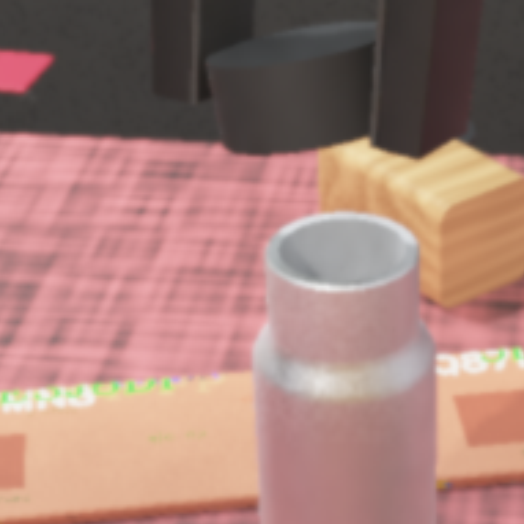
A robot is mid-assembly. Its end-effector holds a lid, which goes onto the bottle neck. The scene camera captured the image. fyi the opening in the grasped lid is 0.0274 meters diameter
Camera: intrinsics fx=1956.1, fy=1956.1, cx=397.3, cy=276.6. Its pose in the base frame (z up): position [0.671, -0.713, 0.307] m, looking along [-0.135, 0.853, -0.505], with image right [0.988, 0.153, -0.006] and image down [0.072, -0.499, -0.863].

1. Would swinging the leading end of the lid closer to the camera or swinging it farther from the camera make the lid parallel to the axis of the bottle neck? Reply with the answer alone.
farther

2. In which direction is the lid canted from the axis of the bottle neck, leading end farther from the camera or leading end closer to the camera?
closer
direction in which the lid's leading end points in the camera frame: [0.17, 0.94, 0.29]
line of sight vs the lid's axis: 78 degrees
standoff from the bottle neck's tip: 23.2 mm

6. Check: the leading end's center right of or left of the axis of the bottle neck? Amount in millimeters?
left, 3.8 mm
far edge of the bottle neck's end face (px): (341, 212)

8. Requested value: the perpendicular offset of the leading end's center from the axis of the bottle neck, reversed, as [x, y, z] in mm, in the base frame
[3.3, 2.7, 0.0]
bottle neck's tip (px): (342, 248)

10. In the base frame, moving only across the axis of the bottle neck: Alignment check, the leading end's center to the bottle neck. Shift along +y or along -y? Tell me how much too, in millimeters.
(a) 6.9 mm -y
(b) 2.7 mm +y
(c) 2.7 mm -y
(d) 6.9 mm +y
b

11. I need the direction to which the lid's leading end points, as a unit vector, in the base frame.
[0.19, -0.20, -0.96]

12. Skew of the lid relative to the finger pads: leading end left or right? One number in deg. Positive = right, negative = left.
15
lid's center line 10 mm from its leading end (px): (305, 69)
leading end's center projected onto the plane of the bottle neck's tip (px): (319, 255)
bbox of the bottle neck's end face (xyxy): [267, 212, 416, 286]
